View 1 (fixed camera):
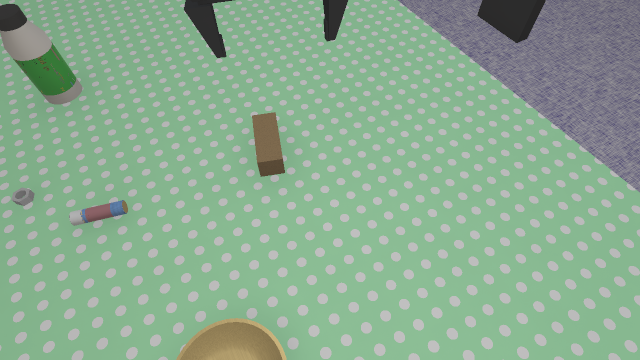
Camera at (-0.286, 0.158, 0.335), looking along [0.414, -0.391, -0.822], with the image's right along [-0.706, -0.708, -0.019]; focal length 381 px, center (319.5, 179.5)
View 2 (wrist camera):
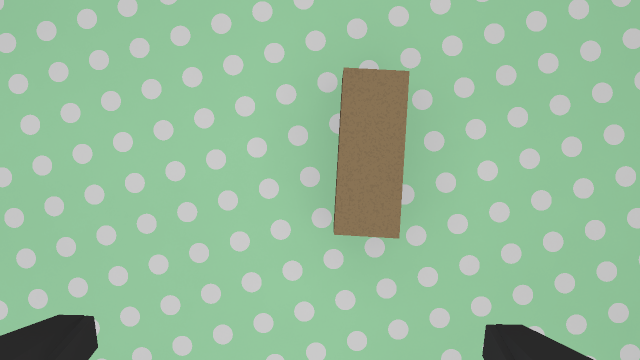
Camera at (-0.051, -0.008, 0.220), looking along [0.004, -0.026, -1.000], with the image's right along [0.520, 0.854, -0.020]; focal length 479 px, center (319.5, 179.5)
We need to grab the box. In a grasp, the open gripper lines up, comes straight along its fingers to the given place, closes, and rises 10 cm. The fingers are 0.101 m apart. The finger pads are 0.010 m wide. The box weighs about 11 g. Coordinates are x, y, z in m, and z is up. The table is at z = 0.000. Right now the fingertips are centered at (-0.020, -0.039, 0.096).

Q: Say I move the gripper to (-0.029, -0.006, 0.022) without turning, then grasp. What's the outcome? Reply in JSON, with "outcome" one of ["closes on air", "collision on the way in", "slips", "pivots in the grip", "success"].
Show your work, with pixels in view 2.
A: Open fingertips: (238, 212) and (482, 216)
Their height above the table: 0.022 m
Way in: clear.
The fingers overlap it by 0.005 m from their tips.
Width at the pads: 0.027 m
Once gripped, the pads press on it about 5° from head-on.
Weight: about 11 g
Center of mass: (369, 154)
The pads can hold that.
Answer: {"outcome": "success"}
